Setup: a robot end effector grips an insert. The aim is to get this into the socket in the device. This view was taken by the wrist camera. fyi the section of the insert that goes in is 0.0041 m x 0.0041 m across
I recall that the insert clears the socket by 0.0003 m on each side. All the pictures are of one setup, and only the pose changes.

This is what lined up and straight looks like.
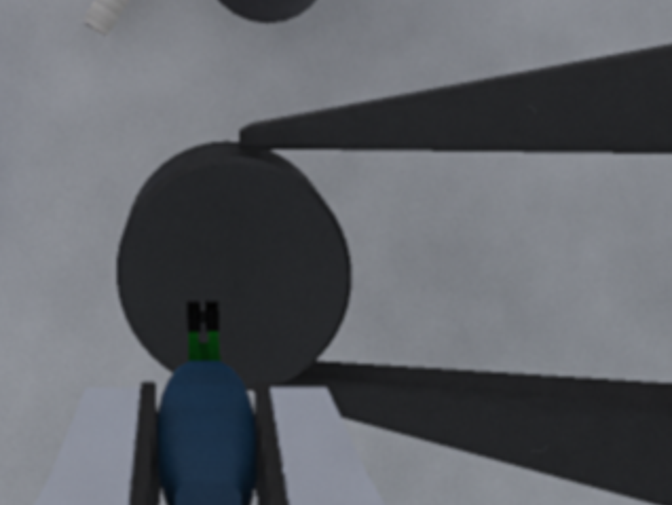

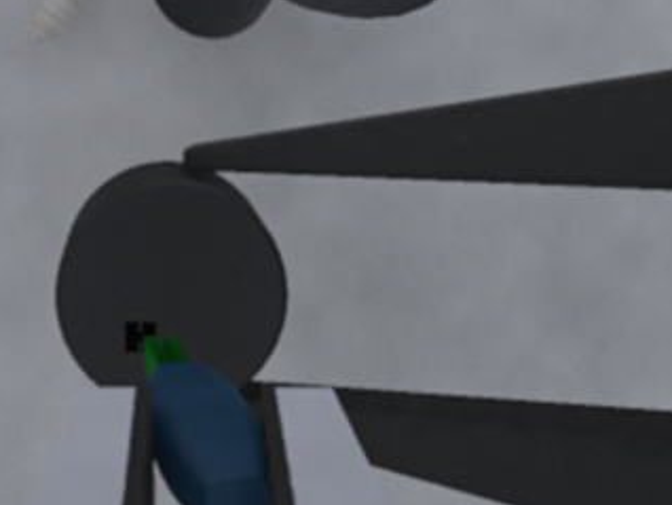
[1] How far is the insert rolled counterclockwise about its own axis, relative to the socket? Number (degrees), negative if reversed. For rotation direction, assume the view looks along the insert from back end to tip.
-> 2

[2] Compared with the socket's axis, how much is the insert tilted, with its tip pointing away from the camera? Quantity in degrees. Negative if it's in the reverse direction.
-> 0

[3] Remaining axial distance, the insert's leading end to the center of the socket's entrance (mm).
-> 11 mm

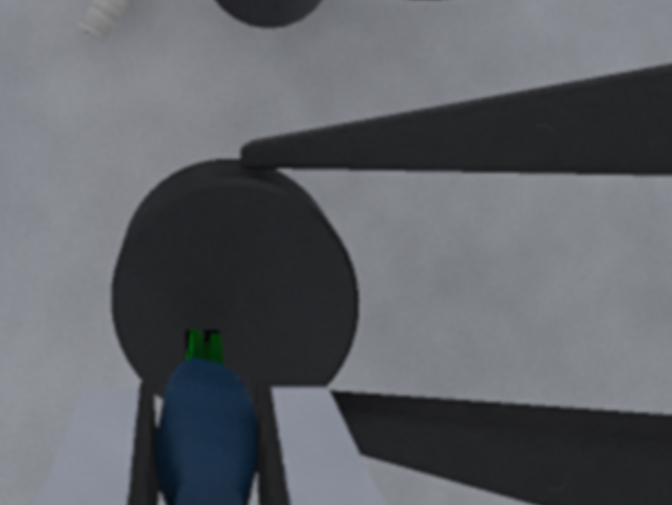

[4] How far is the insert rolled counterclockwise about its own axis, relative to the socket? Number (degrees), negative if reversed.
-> -13

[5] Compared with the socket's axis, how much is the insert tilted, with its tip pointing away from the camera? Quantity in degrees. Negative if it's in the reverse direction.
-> 0

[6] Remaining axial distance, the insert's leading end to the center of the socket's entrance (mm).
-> 5 mm

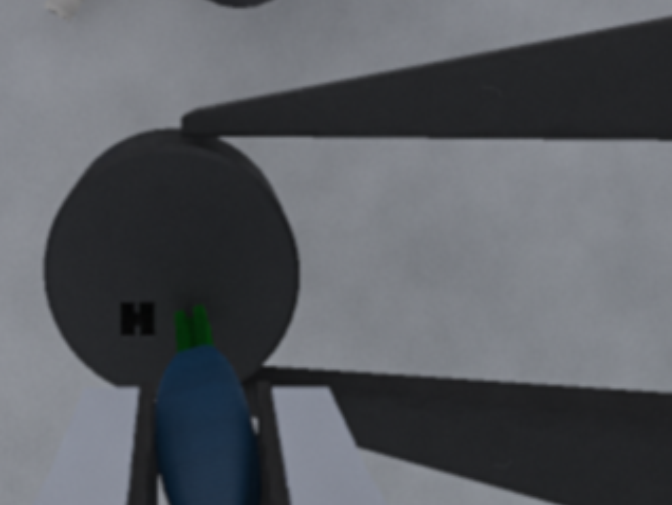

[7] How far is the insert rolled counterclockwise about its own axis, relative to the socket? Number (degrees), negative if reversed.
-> 15

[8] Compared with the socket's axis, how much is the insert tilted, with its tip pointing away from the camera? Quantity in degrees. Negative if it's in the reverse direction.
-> -9

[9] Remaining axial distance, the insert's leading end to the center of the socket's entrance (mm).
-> 1 mm

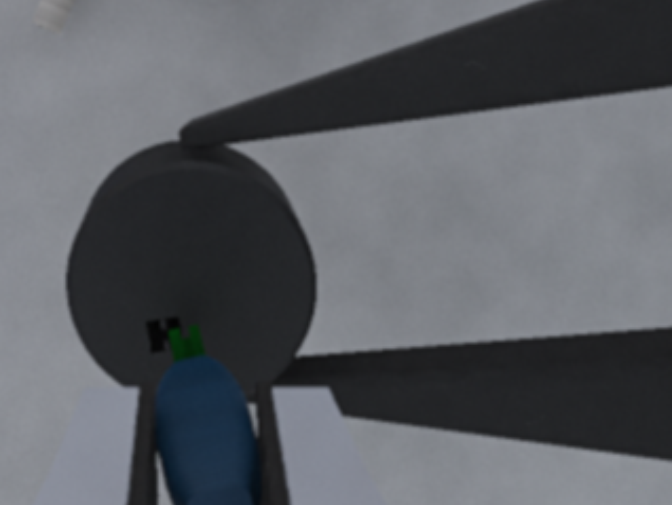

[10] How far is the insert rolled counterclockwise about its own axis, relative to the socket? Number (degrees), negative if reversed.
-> 2

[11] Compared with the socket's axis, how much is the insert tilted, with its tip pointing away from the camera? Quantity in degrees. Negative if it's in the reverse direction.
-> 1

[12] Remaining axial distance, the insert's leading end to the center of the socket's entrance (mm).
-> 3 mm

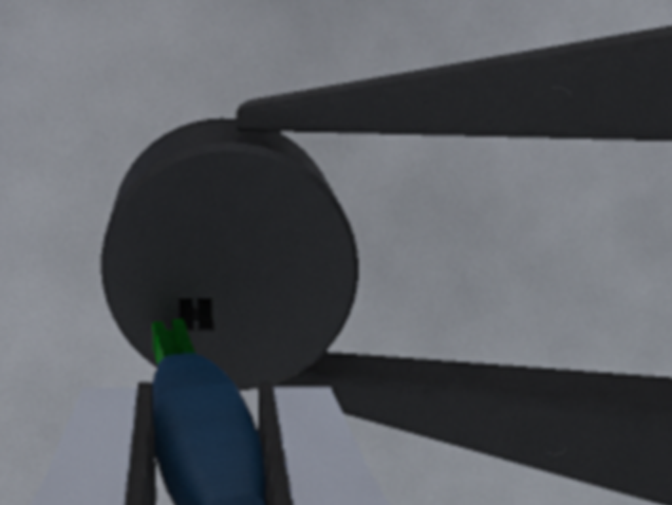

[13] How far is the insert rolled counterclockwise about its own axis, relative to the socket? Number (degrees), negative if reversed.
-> 0

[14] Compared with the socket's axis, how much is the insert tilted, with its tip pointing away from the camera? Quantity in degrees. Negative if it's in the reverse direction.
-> 1

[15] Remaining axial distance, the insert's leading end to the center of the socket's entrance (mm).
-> 2 mm
